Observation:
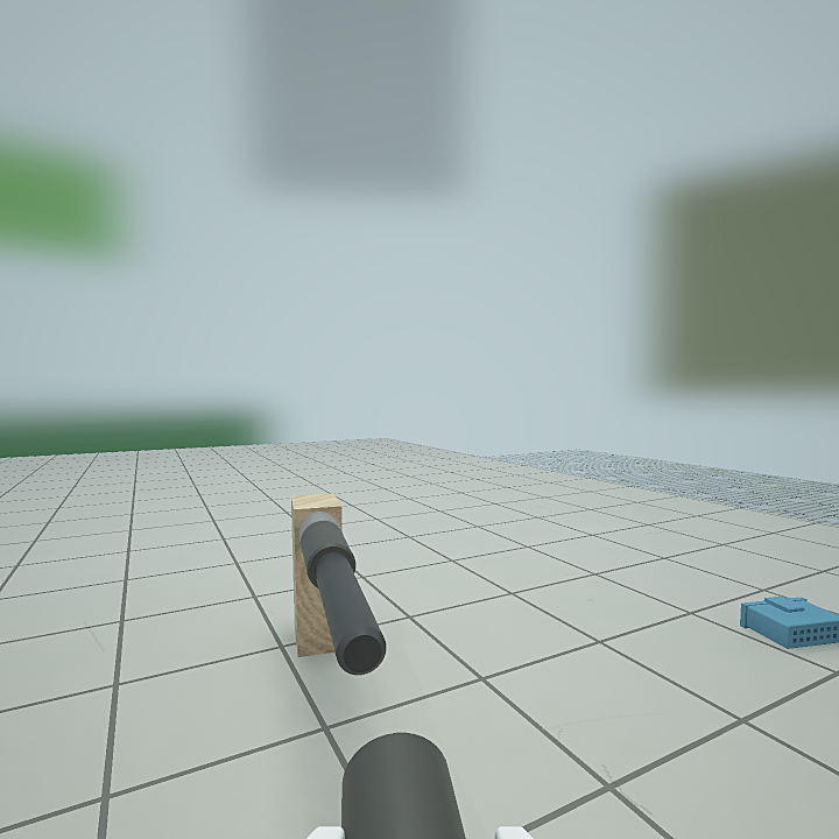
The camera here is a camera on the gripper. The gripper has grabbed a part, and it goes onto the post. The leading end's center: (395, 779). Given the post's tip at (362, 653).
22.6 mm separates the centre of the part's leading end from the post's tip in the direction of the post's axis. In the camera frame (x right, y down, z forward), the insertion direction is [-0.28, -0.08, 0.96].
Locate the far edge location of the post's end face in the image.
(368, 670)

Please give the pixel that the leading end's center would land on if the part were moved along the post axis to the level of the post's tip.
(362, 679)

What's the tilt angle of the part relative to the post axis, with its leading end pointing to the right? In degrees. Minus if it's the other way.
9

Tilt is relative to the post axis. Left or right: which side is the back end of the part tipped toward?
Left

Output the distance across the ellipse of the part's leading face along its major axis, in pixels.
109 px

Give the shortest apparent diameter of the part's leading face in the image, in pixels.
94 px

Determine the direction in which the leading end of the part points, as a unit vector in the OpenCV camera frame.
[-0.14, -0.13, 0.98]

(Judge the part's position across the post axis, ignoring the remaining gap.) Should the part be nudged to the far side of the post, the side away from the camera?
No

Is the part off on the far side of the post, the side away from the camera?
Yes

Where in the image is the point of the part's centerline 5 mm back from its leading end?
(400, 815)

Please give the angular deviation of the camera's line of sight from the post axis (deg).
29°

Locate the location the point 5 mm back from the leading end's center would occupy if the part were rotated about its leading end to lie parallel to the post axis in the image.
(406, 812)

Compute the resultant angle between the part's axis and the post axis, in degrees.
9°
